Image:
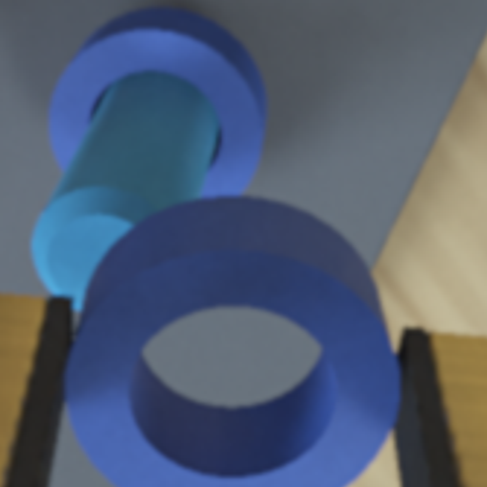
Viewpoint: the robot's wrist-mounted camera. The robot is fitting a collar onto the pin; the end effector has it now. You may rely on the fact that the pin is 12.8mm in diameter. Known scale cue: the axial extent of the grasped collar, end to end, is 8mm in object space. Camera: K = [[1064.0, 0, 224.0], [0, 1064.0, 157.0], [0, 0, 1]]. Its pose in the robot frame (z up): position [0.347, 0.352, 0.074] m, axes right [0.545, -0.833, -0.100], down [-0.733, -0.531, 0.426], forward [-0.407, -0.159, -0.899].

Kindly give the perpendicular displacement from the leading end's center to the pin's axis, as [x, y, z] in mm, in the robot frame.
[-6.2, 9.6, 0.0]

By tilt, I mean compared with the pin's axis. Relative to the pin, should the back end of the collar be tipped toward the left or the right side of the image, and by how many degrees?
Toward the left side, 5 degrees

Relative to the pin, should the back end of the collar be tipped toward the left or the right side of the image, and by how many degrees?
Toward the left side, 5 degrees

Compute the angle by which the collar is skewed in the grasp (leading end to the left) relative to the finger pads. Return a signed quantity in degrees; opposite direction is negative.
0

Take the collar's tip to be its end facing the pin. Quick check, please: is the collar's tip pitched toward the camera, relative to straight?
No

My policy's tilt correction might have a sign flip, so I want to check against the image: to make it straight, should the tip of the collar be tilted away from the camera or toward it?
The tip should be tilted toward the camera.

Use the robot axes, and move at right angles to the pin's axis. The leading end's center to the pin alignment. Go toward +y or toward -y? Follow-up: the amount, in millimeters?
+y, 9.6 mm

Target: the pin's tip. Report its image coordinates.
[103, 265]

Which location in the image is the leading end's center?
[231, 329]

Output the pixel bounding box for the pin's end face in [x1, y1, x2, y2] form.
[47, 215, 159, 313]

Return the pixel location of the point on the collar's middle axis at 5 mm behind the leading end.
[232, 368]

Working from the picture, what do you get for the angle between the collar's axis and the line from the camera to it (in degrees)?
33 degrees

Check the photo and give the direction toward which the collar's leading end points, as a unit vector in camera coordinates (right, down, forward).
[0.00, -0.41, 0.91]

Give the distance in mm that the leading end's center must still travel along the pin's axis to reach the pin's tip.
8.1 mm

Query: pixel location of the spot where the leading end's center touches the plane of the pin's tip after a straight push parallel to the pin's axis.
[240, 272]

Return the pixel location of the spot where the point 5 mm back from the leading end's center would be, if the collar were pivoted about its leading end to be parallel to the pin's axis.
[225, 369]

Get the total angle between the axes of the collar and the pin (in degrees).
6 degrees

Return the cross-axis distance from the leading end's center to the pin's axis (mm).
11.4 mm
